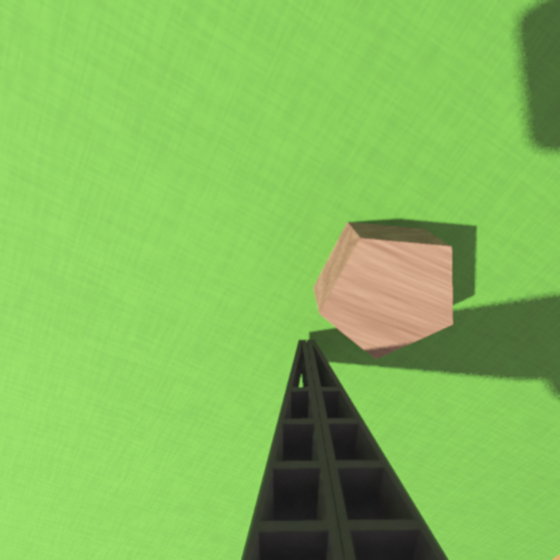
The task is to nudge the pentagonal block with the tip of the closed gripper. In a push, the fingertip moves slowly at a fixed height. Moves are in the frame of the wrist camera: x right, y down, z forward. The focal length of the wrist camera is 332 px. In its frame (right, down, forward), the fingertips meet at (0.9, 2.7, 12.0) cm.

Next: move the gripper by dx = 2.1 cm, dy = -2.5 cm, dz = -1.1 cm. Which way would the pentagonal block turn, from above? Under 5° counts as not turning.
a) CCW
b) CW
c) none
c

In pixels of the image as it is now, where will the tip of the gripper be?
(373, 286)
